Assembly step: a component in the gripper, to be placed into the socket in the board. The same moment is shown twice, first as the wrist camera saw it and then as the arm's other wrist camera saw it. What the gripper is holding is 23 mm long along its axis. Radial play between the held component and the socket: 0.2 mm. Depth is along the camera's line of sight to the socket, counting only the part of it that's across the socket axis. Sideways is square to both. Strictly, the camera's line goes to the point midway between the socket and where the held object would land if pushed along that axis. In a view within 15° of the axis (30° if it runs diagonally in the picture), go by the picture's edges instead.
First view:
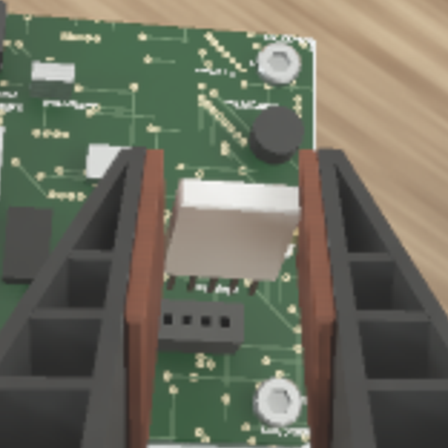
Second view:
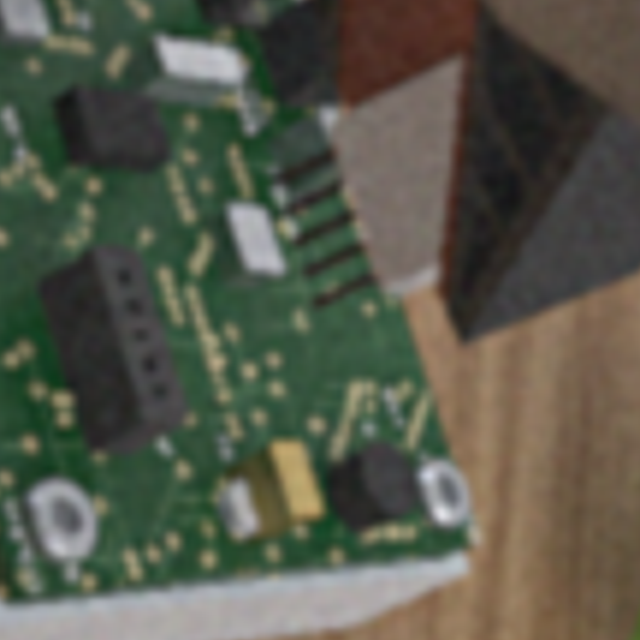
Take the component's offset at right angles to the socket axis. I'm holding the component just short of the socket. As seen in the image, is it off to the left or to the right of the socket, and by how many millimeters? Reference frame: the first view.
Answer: To the right, 0.7 mm
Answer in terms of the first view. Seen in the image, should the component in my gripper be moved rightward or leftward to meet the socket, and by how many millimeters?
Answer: Leftward, 0.7 mm
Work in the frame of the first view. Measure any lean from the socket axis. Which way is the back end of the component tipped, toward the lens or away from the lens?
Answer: Away from the lens
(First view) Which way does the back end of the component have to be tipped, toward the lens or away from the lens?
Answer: Toward the lens
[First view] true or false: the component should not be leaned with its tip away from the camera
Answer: false
